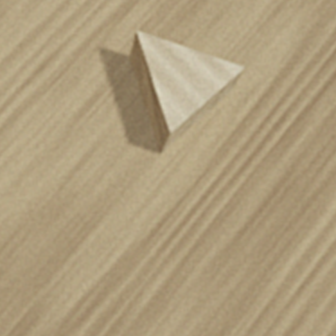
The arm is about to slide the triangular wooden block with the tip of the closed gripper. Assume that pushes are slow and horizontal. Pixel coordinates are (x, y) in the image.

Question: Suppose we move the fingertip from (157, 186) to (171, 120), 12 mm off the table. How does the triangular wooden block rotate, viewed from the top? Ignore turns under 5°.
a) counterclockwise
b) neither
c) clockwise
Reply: b

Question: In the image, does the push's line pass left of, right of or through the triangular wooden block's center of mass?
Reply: Through it

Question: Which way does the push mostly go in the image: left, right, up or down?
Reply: up
